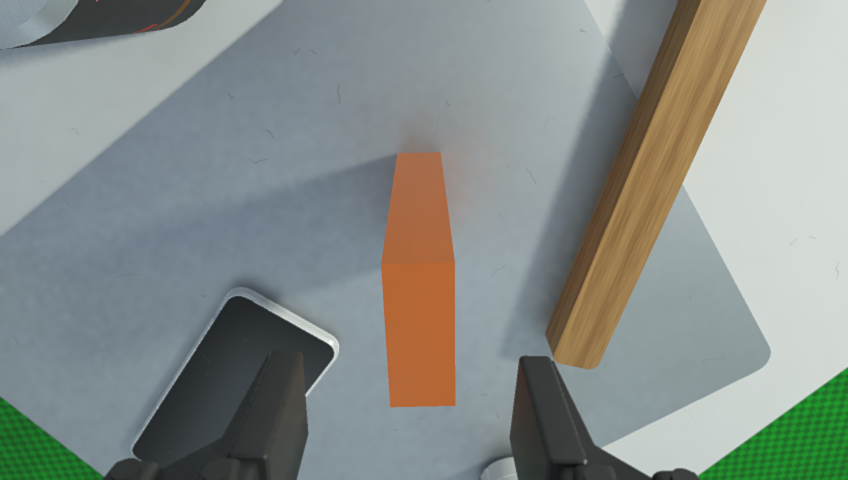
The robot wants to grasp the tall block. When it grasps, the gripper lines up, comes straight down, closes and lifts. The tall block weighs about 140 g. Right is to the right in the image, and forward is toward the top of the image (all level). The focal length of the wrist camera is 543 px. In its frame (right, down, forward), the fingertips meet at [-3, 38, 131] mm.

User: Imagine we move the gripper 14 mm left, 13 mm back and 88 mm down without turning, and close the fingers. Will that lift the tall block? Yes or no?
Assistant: No

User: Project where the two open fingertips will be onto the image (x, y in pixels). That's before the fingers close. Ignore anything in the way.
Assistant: [315, 273] and [440, 276]

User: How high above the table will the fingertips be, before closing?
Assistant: 81 mm

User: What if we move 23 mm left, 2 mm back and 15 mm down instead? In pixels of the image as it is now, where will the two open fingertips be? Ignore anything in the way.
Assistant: [231, 363] and [418, 367]

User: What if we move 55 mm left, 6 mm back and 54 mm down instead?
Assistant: [174, 301] and [324, 304]

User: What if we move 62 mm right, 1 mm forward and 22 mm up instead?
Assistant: [592, 461] and [835, 466]

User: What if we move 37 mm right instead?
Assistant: [460, 393] and [666, 398]
